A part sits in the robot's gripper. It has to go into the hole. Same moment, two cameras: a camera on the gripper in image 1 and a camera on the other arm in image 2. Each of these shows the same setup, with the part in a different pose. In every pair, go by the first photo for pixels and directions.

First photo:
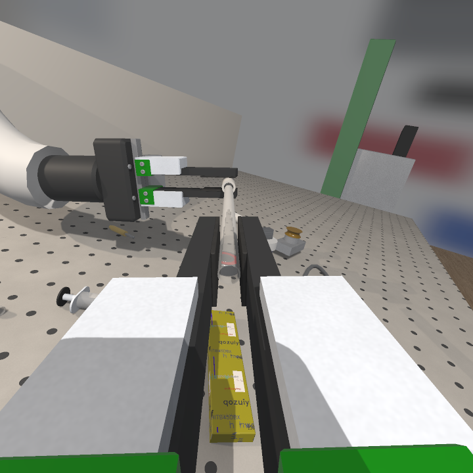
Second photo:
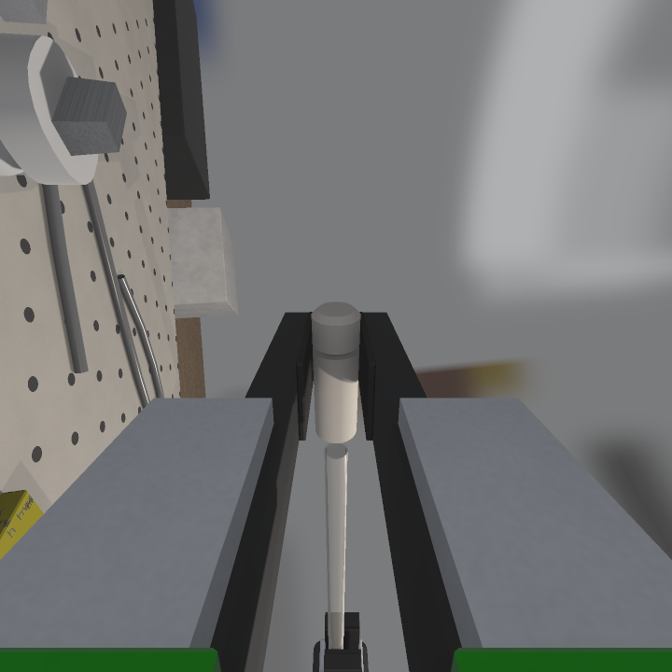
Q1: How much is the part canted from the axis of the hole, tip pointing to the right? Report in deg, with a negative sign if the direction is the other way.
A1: 0.0

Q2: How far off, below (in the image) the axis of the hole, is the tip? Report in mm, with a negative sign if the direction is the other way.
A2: 0

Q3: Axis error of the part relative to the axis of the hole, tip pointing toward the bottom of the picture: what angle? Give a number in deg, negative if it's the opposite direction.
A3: 0.0
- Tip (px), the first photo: [228, 189]
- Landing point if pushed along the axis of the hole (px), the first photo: [228, 187]
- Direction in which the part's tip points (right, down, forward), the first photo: [-0.03, -0.35, 0.93]

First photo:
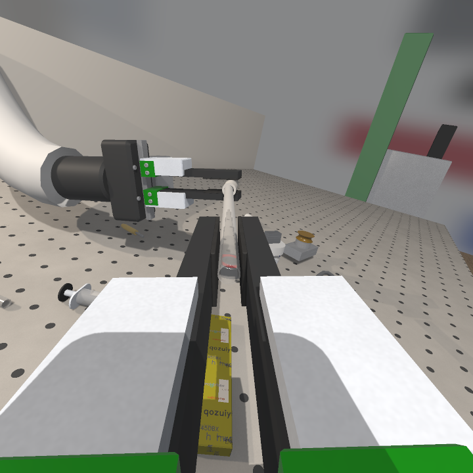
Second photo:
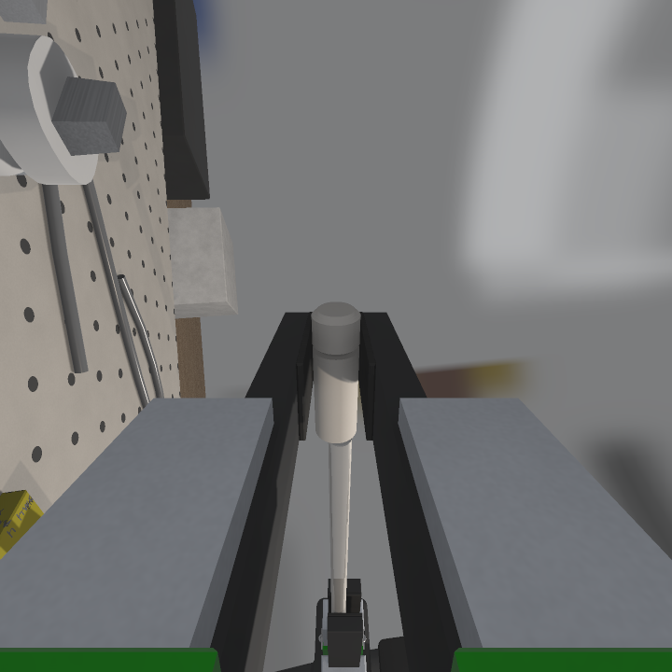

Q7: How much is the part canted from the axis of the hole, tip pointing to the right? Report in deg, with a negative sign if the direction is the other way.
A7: -5.6

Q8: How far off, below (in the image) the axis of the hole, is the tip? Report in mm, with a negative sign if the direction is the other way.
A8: -1

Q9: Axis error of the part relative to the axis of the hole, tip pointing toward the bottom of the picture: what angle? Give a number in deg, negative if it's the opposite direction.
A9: 0.0
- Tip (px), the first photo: [228, 189]
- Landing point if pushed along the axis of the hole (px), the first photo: [229, 188]
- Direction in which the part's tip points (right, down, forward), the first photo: [-0.03, -0.35, 0.93]

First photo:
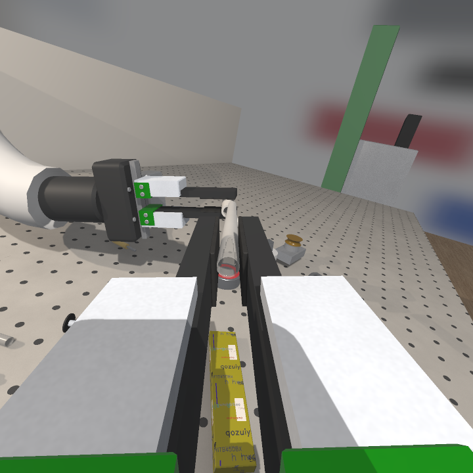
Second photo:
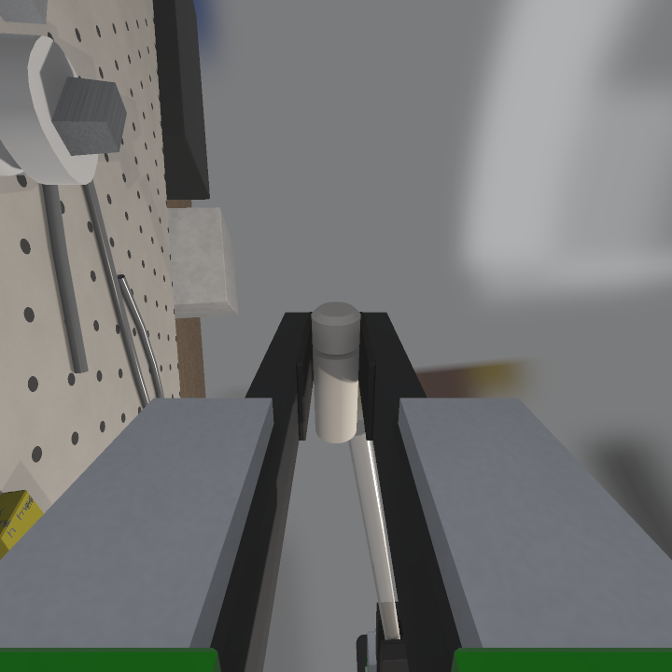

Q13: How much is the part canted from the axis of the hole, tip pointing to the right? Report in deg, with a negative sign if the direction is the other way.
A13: 1.2

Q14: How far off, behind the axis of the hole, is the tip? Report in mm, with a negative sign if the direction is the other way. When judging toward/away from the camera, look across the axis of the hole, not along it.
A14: -7

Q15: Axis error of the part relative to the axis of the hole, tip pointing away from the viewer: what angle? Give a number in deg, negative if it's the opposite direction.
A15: 8.9
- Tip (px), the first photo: [232, 205]
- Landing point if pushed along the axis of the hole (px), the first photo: [232, 204]
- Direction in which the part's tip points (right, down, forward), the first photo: [-0.01, -0.25, 0.97]

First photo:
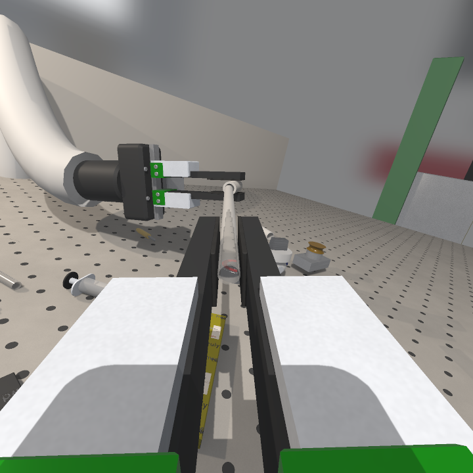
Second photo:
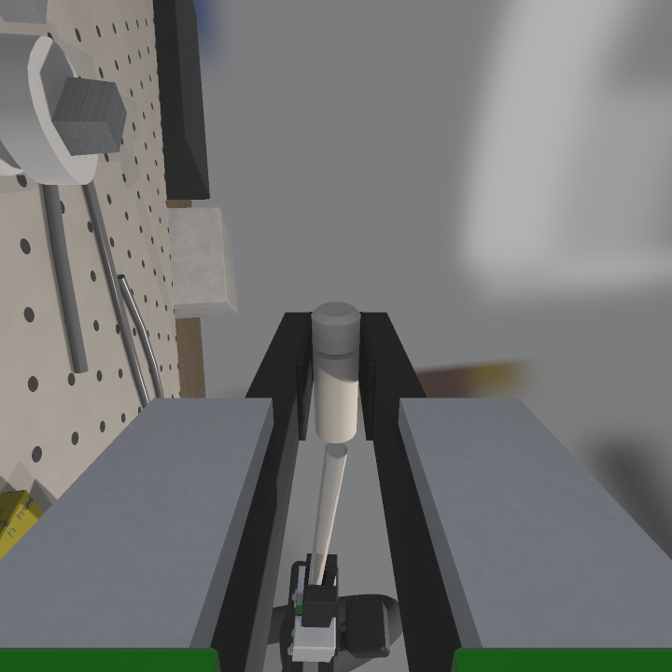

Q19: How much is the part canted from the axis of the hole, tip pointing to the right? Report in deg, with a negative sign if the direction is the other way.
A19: -11.7

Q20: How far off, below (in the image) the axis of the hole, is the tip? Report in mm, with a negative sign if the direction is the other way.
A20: 0

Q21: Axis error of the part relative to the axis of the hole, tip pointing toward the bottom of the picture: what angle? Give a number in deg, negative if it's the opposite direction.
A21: -5.3
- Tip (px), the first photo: [228, 189]
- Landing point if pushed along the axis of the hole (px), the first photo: [230, 188]
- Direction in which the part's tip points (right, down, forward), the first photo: [-0.03, -0.35, 0.93]
